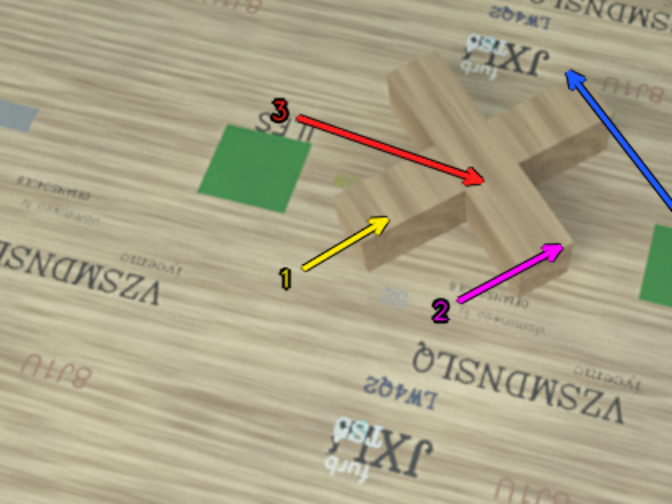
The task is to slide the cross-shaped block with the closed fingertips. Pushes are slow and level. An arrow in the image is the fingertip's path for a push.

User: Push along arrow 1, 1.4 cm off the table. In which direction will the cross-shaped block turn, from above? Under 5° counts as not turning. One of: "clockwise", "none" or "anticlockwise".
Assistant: none
